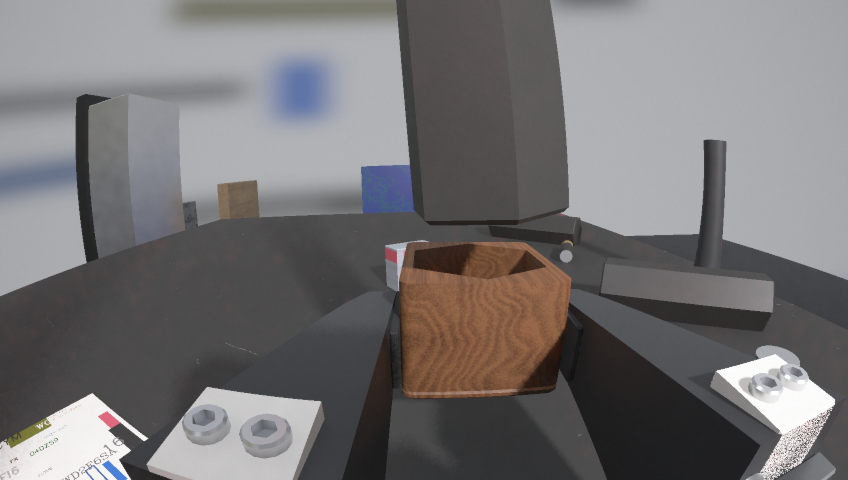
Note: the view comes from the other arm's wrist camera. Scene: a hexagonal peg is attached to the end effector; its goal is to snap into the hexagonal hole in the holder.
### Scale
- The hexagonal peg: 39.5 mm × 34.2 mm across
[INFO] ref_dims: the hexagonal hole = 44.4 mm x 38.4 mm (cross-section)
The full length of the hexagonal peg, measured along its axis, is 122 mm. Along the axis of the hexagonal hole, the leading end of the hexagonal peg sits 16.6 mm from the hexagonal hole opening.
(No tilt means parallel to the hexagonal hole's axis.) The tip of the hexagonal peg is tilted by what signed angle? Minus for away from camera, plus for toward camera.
-1.8°
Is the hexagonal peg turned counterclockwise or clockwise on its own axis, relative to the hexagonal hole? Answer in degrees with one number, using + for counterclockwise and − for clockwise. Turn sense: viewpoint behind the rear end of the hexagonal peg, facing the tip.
8.2
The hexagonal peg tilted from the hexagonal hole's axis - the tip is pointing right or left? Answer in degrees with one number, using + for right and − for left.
4.6
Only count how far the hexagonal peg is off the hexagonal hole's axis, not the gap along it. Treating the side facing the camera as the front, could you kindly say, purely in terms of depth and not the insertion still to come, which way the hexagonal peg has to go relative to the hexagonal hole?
Toward the back
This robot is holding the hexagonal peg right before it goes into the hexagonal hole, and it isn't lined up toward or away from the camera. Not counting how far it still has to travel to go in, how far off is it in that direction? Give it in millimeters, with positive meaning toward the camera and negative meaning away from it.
+21 mm
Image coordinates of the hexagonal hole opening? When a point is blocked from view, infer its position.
[476, 258]
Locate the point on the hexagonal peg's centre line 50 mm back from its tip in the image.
[471, 14]
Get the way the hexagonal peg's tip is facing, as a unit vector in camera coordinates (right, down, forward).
[0.08, 0.97, 0.21]
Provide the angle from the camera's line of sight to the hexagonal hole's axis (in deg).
76.2°
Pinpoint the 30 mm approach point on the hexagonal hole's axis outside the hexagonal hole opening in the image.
[478, 159]
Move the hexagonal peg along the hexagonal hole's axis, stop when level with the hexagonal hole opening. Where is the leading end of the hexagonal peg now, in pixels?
[486, 278]
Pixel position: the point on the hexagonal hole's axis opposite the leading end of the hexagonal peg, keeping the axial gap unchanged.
[477, 204]
